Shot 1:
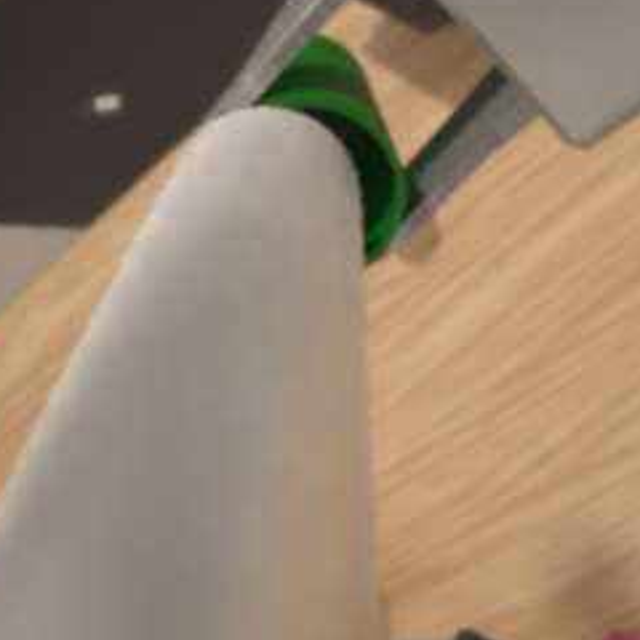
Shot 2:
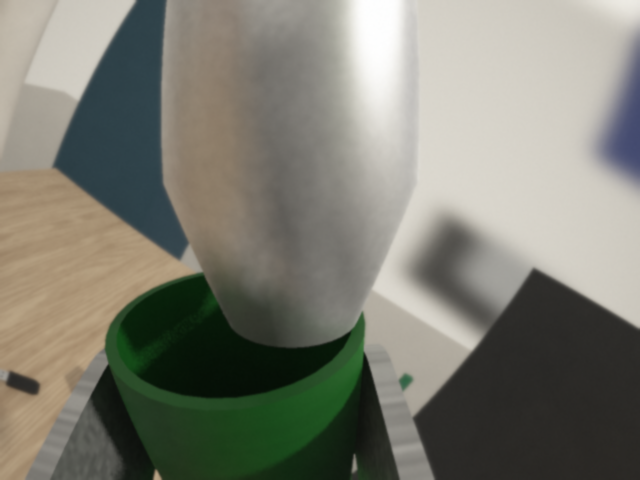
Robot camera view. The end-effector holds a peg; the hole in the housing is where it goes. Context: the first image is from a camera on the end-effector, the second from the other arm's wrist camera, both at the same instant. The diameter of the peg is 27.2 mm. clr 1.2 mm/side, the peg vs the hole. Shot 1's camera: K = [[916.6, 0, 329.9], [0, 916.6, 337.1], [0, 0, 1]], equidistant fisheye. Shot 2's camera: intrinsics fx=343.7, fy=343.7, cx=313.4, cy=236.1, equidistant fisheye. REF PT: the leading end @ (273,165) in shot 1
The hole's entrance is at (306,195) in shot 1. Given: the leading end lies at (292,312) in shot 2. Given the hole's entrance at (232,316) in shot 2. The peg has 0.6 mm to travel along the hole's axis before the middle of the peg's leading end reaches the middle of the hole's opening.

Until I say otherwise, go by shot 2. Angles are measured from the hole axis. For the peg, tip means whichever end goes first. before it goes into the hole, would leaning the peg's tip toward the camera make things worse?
yes

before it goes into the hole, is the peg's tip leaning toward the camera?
yes

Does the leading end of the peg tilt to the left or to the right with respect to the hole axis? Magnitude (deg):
1° left
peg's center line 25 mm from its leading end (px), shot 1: (260,220)
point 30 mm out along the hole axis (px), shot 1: (309,265)
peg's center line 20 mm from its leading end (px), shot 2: (290,141)
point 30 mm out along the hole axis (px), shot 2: (215,59)
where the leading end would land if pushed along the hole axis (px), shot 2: (293,316)
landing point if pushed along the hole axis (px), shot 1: (273,164)
